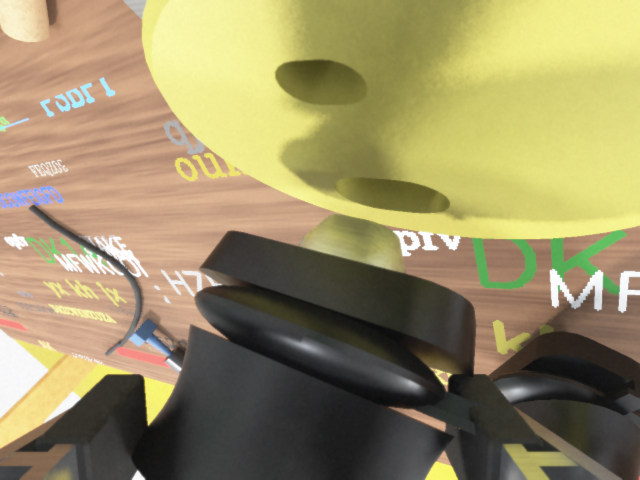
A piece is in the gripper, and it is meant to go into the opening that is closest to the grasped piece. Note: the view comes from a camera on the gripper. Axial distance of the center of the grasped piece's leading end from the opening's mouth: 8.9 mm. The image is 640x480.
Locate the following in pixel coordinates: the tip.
(362, 230)

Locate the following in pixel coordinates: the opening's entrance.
(389, 196)

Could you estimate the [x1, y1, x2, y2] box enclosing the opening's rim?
[334, 177, 450, 213]

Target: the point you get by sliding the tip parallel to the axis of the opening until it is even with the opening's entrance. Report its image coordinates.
(371, 192)

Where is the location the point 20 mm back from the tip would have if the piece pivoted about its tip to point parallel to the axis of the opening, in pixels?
(341, 321)

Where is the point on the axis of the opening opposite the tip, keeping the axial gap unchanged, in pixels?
(381, 234)

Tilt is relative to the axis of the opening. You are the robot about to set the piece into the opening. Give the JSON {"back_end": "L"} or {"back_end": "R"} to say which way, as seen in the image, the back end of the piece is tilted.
{"back_end": "L"}

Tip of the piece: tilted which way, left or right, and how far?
7° to the right

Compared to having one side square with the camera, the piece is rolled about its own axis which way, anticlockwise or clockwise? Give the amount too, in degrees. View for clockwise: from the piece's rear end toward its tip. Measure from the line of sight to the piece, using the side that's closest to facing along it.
24° anticlockwise

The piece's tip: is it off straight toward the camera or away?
Away, by 7°.

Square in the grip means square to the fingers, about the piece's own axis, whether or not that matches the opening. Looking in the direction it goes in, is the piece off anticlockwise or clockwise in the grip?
anticlockwise

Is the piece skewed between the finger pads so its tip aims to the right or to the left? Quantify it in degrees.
22° right
